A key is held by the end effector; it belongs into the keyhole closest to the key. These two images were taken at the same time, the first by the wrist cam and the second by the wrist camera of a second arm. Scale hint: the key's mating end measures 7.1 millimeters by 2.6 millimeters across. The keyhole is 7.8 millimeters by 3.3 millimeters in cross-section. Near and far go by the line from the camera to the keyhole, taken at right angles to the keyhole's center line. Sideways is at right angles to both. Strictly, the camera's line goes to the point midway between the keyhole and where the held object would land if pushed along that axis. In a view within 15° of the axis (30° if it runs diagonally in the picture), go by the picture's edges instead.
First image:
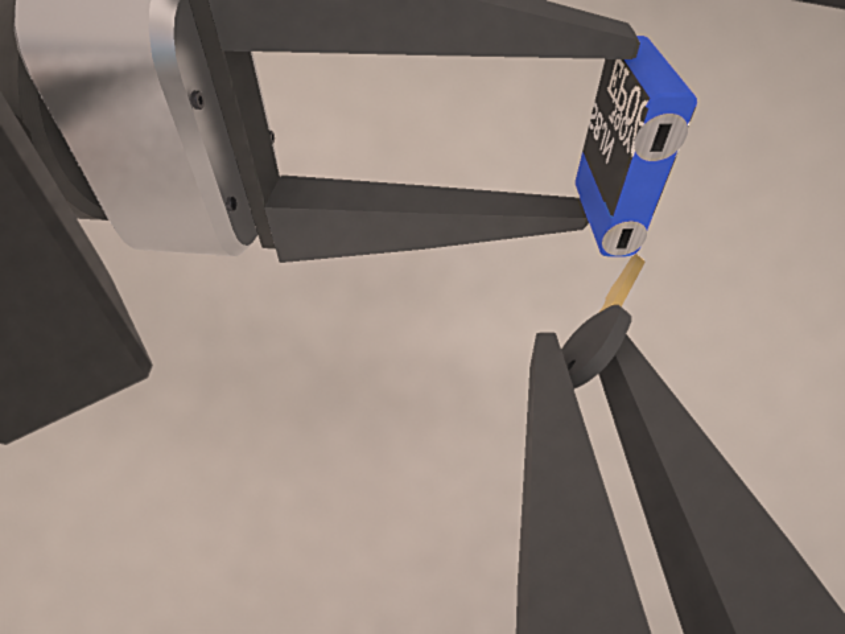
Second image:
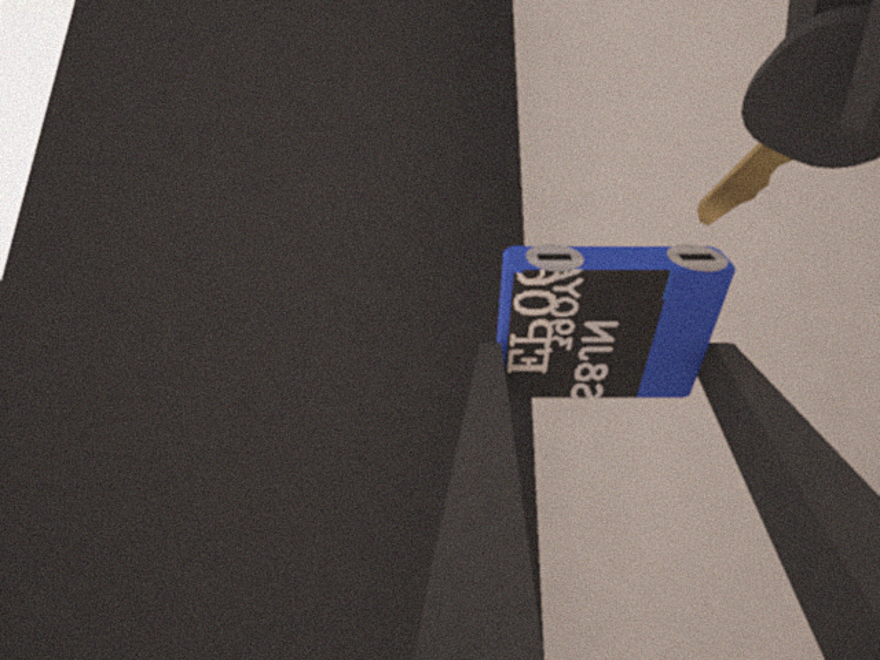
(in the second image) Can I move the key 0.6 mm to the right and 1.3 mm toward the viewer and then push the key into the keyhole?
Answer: Not yet. Swing the key's rear end 21° to the left and 28° away from the viewer, pivoting on its leading end. Twist it 25° anticlockwise, as seen from its rear end. Then make that move, and guide it straight in.

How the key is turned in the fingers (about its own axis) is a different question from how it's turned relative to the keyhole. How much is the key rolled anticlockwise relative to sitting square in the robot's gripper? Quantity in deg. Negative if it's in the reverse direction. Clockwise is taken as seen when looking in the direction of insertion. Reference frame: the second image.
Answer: -22
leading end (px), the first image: (637, 257)
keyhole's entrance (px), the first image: (624, 238)
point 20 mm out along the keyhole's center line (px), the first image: (644, 284)
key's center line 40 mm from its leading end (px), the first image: (582, 357)
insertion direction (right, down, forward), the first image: [-0.01, -0.74, 0.68]
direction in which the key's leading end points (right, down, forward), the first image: [0.55, -0.69, 0.47]
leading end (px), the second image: (705, 219)
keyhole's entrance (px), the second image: (696, 257)
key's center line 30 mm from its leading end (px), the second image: (806, 125)
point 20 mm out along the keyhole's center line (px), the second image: (723, 171)
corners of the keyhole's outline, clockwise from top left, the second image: (677, 253), (710, 253), (716, 260), (682, 260)
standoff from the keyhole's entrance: 8.6 mm
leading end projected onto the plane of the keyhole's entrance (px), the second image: (694, 254)
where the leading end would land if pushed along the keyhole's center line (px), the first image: (629, 238)

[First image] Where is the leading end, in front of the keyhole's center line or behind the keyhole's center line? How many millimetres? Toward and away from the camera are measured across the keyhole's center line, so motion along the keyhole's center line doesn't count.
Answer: behind, 0.8 mm

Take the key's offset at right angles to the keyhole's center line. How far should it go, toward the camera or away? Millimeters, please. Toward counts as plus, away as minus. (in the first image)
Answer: +0.8 mm

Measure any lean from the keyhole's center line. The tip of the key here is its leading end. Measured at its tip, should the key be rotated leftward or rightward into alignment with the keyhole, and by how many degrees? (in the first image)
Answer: Leftward, 32°

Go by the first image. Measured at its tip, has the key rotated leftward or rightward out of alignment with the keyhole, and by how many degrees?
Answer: Rightward, 32°
